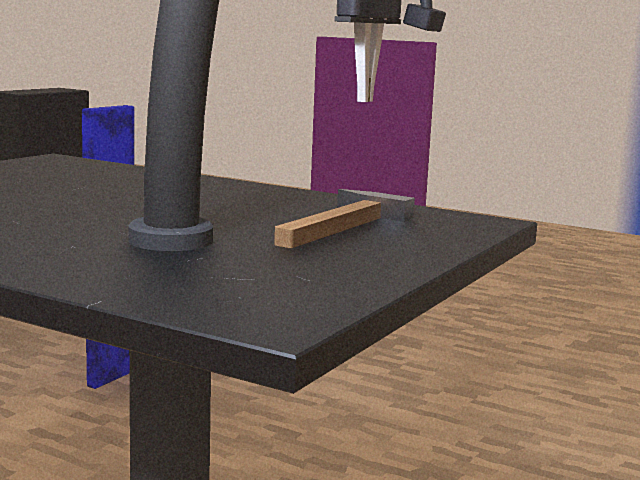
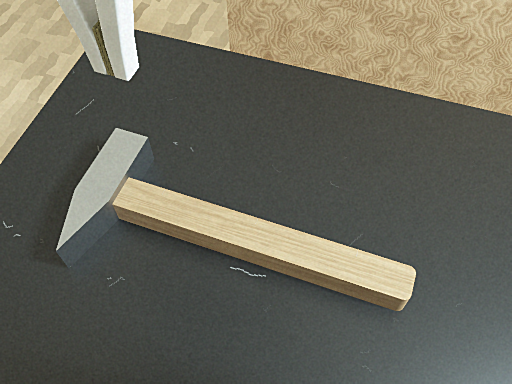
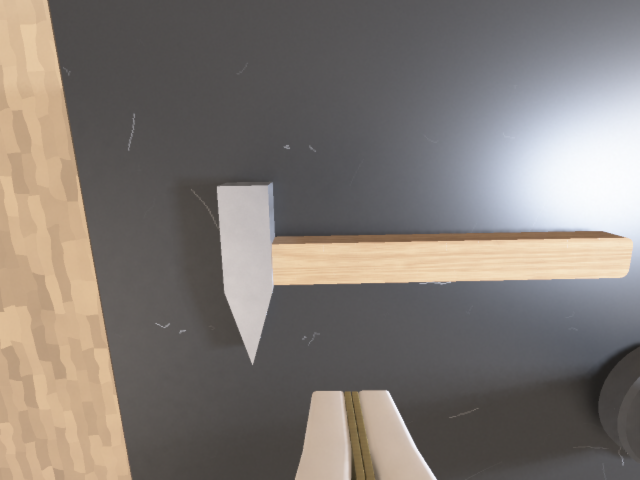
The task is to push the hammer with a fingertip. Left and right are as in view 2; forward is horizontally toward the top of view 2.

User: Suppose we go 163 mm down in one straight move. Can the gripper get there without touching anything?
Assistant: No.
